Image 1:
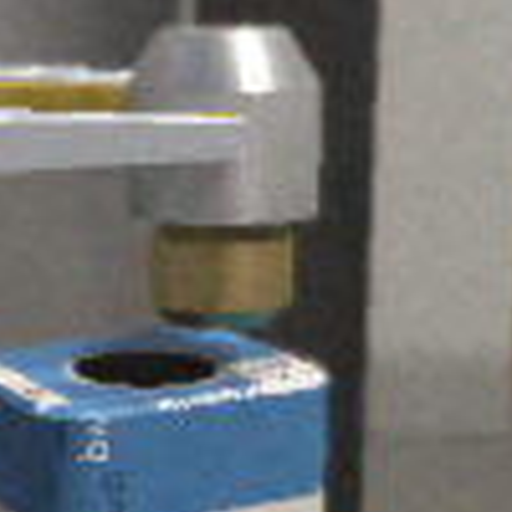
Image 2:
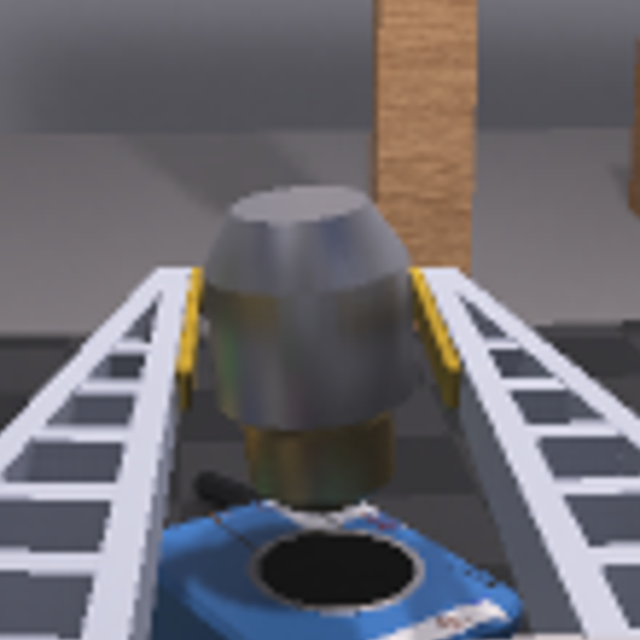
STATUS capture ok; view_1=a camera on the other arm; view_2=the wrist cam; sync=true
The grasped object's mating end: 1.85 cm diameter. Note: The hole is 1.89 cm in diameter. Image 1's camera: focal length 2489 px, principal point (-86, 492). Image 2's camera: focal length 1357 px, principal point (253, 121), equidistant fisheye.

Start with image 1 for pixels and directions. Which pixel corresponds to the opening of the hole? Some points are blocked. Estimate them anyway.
(145, 369)
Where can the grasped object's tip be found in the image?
(219, 322)
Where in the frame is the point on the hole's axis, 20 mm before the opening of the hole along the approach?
(146, 217)
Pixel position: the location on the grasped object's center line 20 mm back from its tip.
(220, 166)
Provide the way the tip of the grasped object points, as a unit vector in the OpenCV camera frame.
[0.02, 0.98, 0.22]
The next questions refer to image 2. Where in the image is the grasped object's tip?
(323, 489)
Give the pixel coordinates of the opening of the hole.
(336, 568)
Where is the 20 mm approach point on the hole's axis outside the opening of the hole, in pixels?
(340, 417)
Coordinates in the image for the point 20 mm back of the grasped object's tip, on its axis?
(311, 341)
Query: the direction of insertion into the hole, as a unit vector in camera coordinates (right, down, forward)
[0.00, 0.98, 0.18]
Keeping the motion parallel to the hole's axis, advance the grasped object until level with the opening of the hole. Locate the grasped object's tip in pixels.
(322, 532)
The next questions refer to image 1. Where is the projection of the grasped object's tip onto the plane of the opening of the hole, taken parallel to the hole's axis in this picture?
(218, 368)
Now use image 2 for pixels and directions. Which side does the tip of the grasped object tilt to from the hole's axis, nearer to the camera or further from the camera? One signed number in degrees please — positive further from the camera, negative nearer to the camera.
+1
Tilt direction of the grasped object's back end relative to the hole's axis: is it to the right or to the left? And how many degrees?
Left, 5°
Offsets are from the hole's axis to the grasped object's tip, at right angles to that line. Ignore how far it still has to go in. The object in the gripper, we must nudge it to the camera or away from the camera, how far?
To the camera, 9.3 mm.
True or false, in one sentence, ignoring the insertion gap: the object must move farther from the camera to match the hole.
False, it must not move farther from the camera.
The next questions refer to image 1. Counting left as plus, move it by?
9.5 mm
